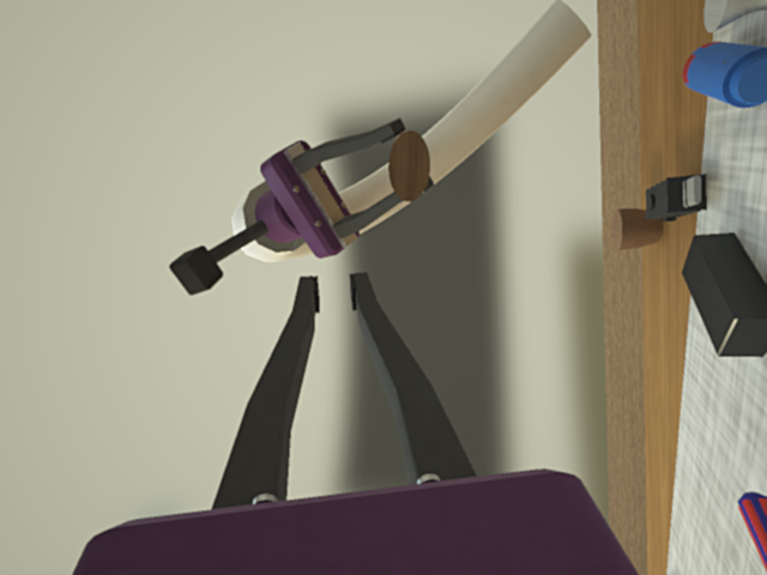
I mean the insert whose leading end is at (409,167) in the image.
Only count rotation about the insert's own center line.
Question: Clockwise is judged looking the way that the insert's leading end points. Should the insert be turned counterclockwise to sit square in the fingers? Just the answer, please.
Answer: no

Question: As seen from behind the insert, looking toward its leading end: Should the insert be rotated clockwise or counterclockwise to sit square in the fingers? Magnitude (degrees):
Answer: 29.7° clockwise
